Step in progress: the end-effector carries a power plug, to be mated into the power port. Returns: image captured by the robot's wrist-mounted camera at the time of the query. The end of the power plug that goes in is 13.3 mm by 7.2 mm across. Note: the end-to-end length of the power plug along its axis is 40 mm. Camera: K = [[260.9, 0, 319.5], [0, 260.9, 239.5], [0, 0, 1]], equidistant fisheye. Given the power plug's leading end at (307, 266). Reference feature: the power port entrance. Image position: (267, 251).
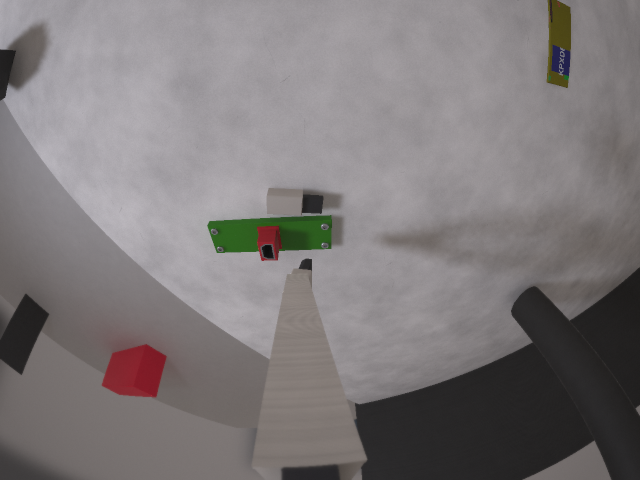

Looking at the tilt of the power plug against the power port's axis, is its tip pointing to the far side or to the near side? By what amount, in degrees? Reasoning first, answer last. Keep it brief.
If it were straight, the power plug would be seen about 46° from end-on
It's seen about 36° from end-on
Its back end leans 46 - 36 = 10° to the near side, so its tip points to the far side
=> 10° to the far side

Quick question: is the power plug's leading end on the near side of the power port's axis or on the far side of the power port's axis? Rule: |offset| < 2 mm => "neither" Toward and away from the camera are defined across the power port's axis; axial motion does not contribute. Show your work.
Tip at (307, 266), power port at (267, 251)
Gap along the axis ≈ 17.9 mm
Pushed straight in, it lands at (307, 249)
Its miss has a component of 6.0 px to the near side
Scale that way ≈ 0.96 px/mm
Offset = 6.0 / 0.96 = 6.2 mm
=> near side

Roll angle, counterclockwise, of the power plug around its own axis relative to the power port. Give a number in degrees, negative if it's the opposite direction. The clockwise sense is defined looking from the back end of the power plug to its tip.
-1
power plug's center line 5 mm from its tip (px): (305, 270)
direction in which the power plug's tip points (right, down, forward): [0.16, -0.46, 0.87]
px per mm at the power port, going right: 1.3
